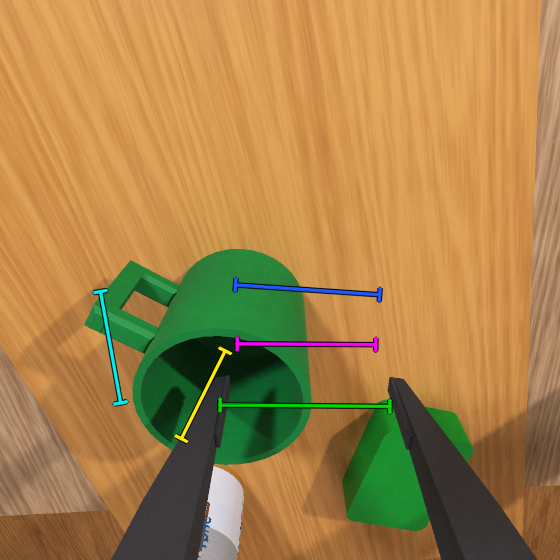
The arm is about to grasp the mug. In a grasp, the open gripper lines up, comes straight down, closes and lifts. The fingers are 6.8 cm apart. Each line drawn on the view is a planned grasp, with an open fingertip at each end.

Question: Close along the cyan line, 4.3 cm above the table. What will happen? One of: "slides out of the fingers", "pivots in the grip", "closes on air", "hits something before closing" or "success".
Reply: hits something before closing
